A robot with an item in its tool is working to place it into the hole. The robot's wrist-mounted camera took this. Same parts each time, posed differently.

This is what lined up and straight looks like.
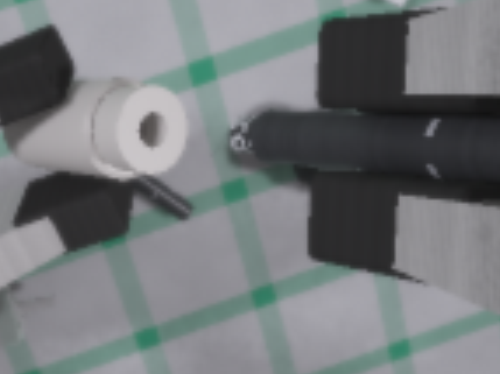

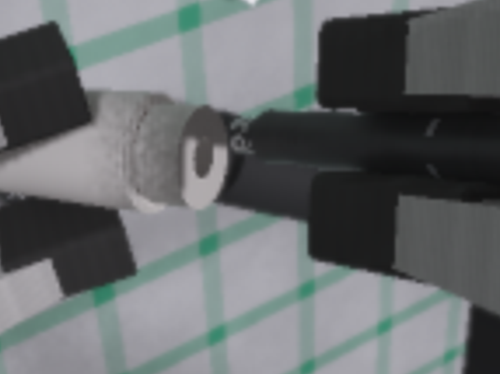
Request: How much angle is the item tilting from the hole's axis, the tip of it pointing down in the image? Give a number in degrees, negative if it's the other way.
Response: 1

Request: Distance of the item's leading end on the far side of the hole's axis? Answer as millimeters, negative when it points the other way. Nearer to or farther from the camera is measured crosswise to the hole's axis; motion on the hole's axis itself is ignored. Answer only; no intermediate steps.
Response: 6.9

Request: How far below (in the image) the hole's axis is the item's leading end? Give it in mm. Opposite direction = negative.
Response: -3.6

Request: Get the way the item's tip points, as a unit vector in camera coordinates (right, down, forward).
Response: [-0.53, -0.06, 0.85]

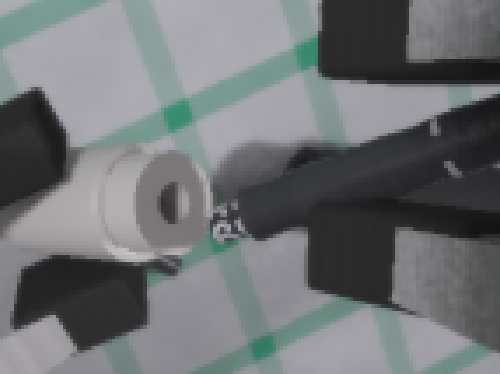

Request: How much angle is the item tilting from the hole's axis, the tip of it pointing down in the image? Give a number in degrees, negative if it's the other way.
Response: 19

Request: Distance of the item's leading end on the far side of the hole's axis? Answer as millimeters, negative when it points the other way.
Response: 4.9

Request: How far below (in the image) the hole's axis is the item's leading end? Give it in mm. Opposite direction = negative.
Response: 3.0

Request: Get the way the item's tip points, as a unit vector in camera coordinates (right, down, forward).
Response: [-0.70, 0.34, 0.62]
